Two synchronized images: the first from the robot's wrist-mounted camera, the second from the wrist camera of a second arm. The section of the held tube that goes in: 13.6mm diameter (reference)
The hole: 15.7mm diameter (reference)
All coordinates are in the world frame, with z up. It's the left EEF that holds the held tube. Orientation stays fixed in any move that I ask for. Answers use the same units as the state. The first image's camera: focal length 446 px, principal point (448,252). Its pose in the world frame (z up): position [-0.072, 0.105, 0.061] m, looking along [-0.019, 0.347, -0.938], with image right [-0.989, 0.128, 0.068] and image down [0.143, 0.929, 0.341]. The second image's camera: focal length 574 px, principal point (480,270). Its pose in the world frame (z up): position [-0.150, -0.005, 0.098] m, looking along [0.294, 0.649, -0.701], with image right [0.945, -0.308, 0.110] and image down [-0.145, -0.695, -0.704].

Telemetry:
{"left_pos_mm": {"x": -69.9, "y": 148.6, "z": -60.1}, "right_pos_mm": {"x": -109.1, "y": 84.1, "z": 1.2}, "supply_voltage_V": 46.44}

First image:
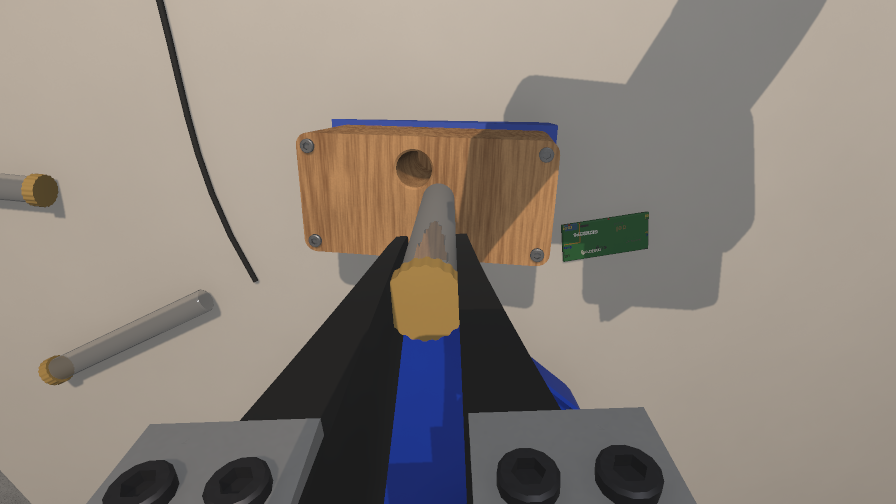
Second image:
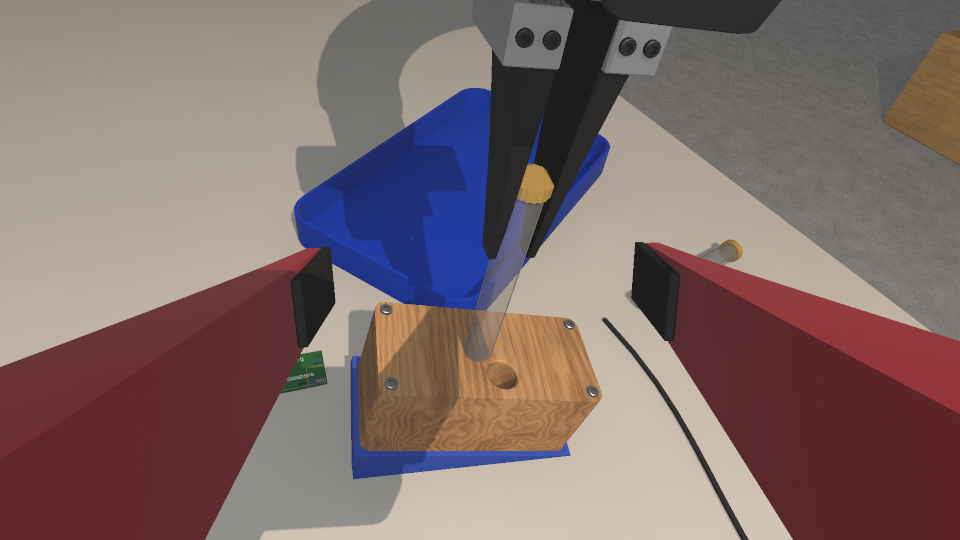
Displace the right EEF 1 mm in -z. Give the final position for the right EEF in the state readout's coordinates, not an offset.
{"x": -109.1, "y": 84.1, "z": 0.2}
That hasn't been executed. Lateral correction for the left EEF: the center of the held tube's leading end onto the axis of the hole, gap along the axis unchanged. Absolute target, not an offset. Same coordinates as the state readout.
{"x": -60.8, "y": 135.4, "z": -62.4}
